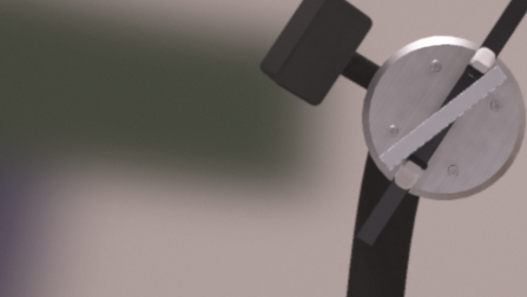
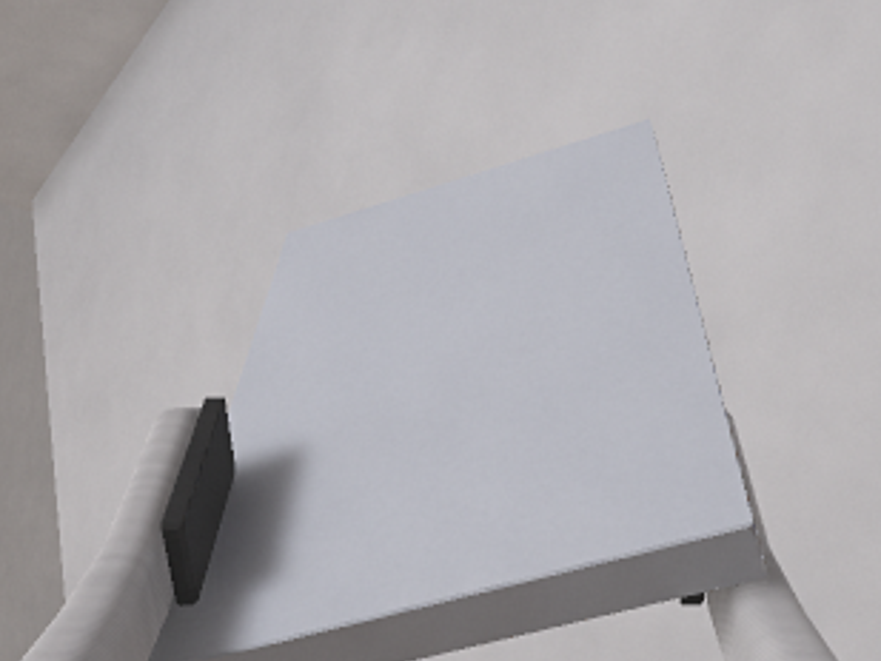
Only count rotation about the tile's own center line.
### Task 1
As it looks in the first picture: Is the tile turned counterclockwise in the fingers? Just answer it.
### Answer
no
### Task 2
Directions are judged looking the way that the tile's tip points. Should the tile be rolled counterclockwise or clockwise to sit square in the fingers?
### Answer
clockwise
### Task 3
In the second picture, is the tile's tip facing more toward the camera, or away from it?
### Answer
away
